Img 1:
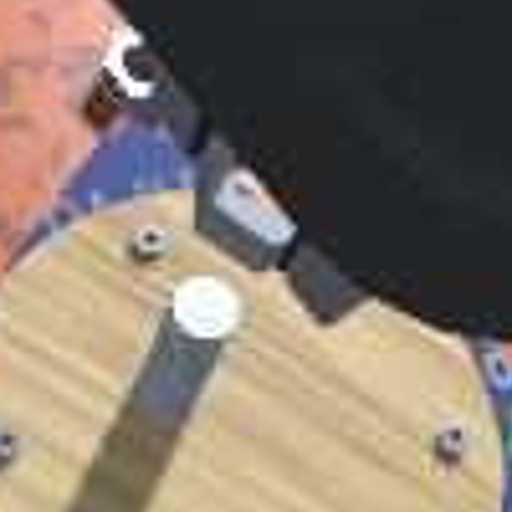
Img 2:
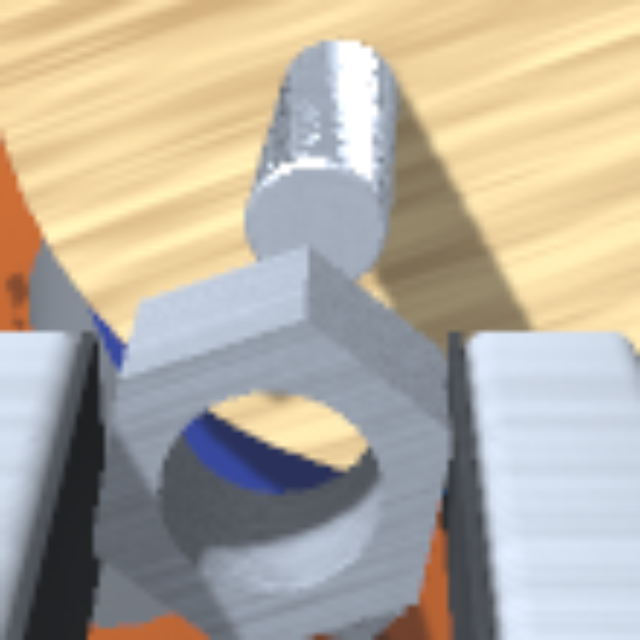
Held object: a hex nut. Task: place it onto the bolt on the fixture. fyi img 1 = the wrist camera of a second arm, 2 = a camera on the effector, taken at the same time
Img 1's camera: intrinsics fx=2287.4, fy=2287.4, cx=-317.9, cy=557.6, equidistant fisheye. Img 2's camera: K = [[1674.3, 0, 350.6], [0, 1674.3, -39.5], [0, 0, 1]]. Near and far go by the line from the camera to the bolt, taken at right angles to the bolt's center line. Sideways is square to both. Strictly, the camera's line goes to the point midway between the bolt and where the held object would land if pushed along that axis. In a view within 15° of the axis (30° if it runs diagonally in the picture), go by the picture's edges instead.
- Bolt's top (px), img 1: (205, 307)
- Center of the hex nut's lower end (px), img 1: (256, 208)
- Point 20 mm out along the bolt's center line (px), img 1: (240, 234)
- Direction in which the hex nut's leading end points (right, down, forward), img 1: [-0.04, 0.31, 0.95]
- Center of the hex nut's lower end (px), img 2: (278, 403)
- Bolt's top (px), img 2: (315, 228)
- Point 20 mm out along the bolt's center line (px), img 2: (290, 373)
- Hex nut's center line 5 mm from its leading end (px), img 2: (274, 454)
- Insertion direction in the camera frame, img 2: [0.05, -0.25, 0.97]
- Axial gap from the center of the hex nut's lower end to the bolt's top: 25 mm
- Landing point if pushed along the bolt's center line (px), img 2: (313, 211)
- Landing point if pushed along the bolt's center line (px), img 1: (211, 302)

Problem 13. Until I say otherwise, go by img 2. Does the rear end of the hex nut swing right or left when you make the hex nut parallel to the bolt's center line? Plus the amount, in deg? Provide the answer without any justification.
Left, 3 degrees

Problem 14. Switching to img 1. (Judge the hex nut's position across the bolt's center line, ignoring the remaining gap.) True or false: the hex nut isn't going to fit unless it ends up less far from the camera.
True
